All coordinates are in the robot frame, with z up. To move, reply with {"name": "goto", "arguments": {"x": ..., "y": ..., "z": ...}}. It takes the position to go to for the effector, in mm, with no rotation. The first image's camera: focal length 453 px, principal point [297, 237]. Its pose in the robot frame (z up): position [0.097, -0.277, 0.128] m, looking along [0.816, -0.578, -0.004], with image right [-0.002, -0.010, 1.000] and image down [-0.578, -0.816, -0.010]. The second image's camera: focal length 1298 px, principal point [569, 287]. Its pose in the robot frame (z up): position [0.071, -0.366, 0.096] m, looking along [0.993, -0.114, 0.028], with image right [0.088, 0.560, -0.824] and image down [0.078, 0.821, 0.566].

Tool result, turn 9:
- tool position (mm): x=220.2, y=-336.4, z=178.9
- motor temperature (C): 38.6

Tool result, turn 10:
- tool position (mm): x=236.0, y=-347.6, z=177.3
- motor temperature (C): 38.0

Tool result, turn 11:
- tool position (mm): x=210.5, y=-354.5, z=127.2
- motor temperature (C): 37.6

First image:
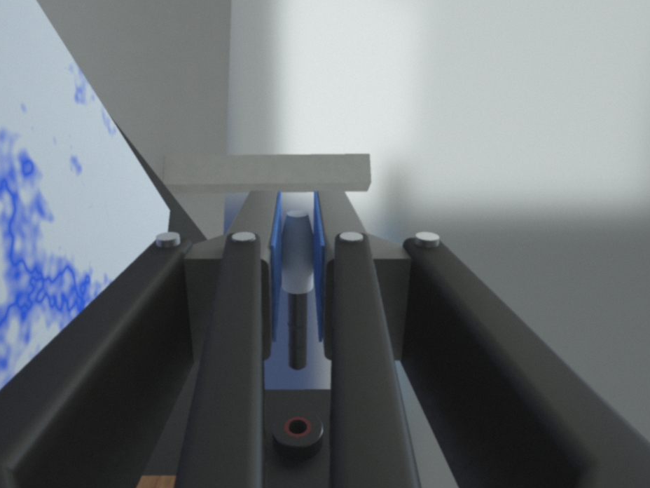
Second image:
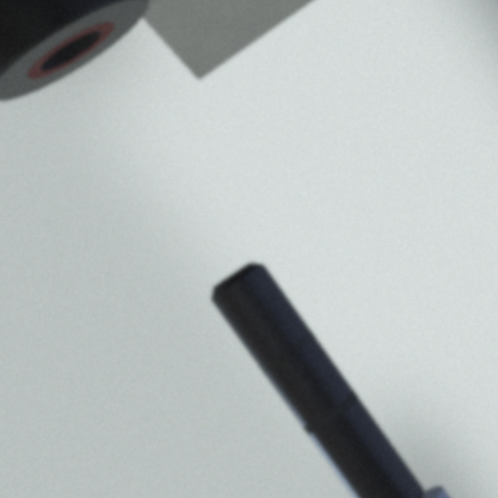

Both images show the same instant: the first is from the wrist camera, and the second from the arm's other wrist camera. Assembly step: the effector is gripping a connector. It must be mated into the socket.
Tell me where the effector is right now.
x=210.5, y=-354.5, z=127.2
